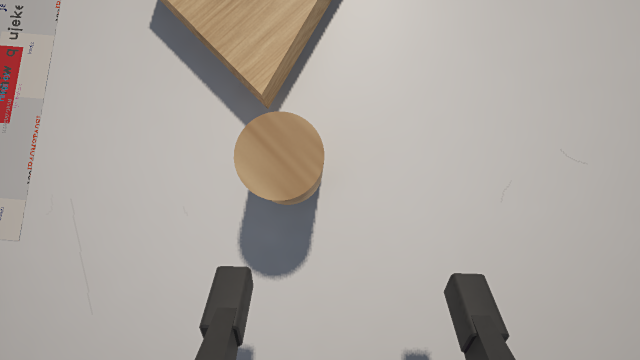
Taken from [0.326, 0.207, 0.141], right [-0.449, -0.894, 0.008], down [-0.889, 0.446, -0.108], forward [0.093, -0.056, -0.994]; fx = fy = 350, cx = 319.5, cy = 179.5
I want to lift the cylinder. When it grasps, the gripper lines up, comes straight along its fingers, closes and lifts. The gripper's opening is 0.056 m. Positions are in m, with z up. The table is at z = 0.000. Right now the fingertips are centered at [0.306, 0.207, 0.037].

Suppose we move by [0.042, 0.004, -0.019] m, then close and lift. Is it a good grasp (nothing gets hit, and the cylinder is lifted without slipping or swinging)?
Yes.

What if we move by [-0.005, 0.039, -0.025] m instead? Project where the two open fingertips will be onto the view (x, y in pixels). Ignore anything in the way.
[173, 329] and [332, 334]

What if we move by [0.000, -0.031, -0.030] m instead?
[340, 226] and [487, 230]
